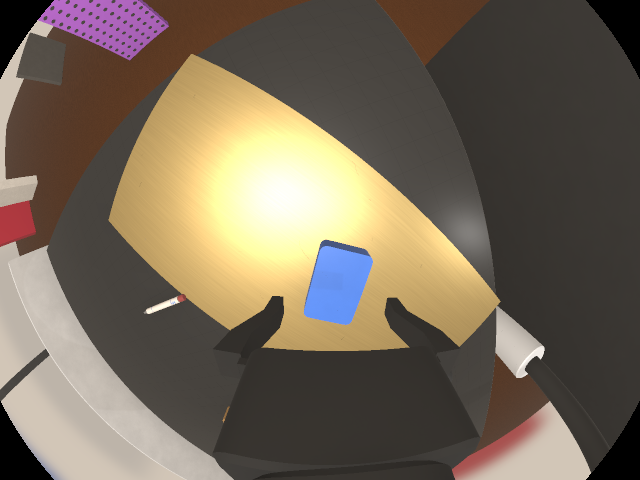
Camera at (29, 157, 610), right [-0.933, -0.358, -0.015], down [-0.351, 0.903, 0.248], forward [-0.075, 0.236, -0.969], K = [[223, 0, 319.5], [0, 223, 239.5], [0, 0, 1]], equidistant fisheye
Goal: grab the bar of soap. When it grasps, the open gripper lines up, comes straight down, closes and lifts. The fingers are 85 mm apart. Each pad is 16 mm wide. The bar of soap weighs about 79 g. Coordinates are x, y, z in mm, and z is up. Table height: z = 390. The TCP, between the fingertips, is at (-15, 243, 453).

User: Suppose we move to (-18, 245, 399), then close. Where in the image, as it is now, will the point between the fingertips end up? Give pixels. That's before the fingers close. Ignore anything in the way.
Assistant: (334, 282)

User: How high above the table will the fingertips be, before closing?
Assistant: 9 mm

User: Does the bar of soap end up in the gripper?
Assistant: Yes.
